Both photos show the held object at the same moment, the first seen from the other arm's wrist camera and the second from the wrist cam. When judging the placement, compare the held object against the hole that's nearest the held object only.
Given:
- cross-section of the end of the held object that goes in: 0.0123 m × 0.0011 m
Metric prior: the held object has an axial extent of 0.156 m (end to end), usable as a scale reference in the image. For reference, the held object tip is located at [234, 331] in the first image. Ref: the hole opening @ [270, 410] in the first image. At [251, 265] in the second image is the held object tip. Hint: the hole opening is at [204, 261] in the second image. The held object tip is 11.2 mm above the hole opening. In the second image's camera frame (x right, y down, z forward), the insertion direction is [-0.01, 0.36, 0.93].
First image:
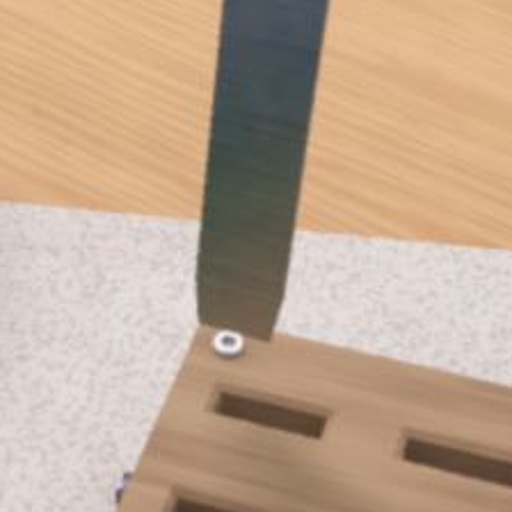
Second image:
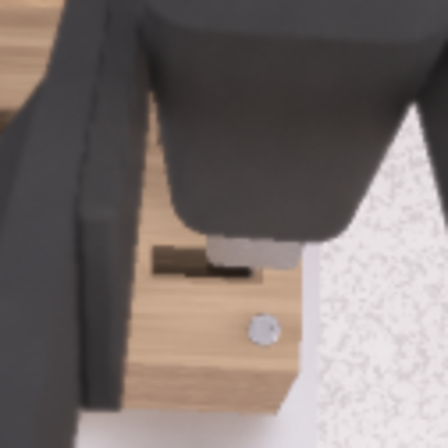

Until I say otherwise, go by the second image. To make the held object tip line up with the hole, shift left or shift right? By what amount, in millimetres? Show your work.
Lower end at [251, 265], hole at [204, 261]
Gap along the axis ≈ 11.2 mm
Pushed straight in, it lands at [247, 281]
Its miss has a component of 42.8 px right
Scale that way ≈ 6.79 px/mm
Offset = 42.8 / 6.79 = 6.3 mm
Answer: Left, 6.3 mm

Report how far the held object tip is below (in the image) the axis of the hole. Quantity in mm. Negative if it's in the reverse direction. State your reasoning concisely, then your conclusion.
Lower end at [251, 265], hole at [204, 261]
Gap along the axis ≈ 11.2 mm
Pushed straight in, it lands at [247, 281]
Its miss has a component of 20.2 px down in the image
Scale that way ≈ 6.74 px/mm
Offset = 20.2 / 6.74 = 3.0 mm
Answer: 3.0

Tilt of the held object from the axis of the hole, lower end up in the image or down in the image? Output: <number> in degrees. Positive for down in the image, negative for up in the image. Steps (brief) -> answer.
Lower end at [251, 265]
50 mm back along its center line: [259, 212]
If it were straight, that would be at [275, 174]
The difference has a component of 37.7 px down in the image
At about 8.62 px/mm, that's 37.7 / 8.62 = 4.4 mm
Its upper end leans asin(4.4 / 50) = 5° that way, so its lower end points up in the image
Answer: -5

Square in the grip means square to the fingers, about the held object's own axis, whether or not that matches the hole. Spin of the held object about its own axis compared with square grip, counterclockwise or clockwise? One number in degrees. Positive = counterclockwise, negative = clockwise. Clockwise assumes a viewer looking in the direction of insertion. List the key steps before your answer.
Across its lower end, its midline runs from [214, 263] to [288, 268]
Square in the fingers, that would run from [214, 265] to [288, 266]
So it's rolled about 4° clockwise
Answer: -4

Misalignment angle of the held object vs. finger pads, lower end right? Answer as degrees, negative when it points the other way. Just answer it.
0

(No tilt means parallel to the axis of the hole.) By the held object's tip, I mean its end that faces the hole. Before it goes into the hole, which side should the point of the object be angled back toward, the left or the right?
It should be angled back toward the left.

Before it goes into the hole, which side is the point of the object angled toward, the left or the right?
It's angled toward the right.
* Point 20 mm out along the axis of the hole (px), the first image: [278, 310]
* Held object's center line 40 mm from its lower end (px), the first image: [265, 83]
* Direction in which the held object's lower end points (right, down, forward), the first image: [-0.05, 0.76, 0.65]
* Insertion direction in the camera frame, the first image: [0.01, 0.71, 0.71]
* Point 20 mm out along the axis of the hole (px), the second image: [208, 230]
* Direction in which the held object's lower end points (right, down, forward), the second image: [0.03, 0.27, 0.96]
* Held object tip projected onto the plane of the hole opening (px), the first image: [231, 386]
